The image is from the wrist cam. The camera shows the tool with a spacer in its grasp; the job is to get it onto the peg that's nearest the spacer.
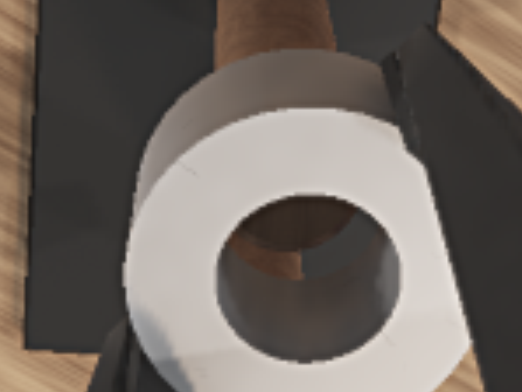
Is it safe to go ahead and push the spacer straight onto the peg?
No. Shift the spacer 1.0 mm left and 1.1 mm toward the camera. Then push it straight on.
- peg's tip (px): (288, 187)
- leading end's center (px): (300, 203)
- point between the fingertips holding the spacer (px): (293, 207)
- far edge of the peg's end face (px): (294, 245)
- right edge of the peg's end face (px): (351, 181)
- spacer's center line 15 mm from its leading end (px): (307, 269)
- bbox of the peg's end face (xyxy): [224, 128, 351, 245]
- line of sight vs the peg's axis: 22.2°
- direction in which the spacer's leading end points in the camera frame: [-0.05, -0.37, 0.93]
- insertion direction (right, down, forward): [-0.05, -0.37, 0.93]
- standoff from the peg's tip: 1.7 mm
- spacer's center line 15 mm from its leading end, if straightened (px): (307, 269)
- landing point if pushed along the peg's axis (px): (299, 197)
